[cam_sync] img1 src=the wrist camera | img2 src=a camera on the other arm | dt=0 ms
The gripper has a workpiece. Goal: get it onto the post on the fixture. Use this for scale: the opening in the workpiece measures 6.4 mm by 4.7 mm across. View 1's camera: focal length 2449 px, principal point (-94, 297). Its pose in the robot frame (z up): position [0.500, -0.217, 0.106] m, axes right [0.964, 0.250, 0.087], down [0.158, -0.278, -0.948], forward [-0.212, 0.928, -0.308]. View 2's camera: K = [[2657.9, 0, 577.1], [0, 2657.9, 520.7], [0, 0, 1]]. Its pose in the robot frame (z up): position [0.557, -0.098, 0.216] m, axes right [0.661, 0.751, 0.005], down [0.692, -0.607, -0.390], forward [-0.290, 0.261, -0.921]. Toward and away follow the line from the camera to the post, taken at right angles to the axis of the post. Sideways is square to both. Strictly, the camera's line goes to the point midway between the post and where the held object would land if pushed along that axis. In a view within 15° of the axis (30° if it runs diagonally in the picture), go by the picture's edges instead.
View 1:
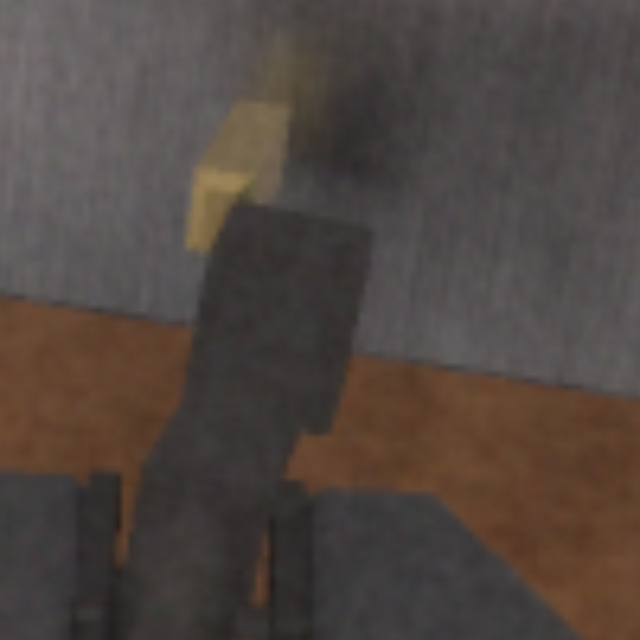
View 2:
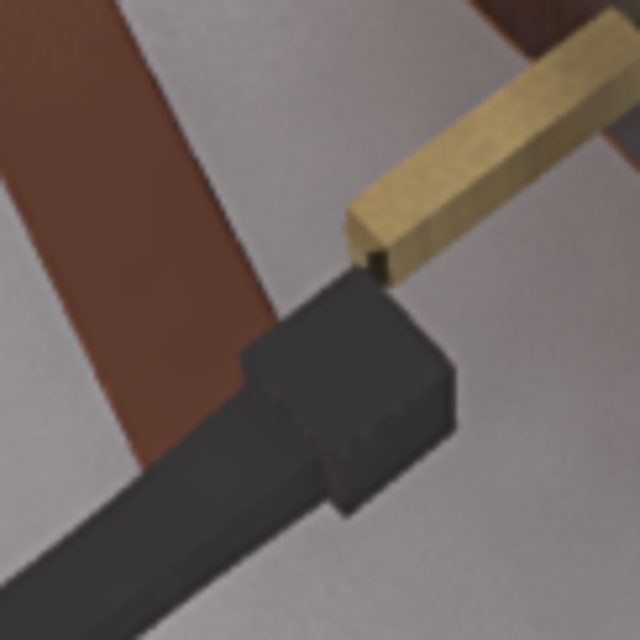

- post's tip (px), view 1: (218, 216)
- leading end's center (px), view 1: (288, 292)
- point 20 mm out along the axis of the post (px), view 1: (175, 297)
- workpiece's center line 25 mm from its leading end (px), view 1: (242, 418)
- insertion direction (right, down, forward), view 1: [0.25, -0.28, 0.93]
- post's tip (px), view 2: (356, 257)
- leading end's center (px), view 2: (410, 346)
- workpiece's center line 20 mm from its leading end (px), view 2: (175, 530)
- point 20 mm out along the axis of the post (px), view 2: (116, 438)
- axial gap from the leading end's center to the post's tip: 0.3 mm
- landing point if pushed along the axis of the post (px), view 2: (413, 344)
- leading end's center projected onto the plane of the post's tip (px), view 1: (288, 291)

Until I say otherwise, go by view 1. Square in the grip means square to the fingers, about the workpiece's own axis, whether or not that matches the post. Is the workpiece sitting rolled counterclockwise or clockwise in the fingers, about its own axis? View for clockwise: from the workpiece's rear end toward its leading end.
clockwise

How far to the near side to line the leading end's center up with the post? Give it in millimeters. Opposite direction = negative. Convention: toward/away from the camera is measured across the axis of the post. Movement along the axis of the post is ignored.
2.9

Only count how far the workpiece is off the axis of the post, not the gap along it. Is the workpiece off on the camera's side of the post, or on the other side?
the other side

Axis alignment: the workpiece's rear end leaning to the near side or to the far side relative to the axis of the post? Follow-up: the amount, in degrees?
1° to the far side

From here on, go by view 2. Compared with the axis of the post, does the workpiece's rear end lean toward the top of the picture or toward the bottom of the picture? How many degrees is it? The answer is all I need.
1° down
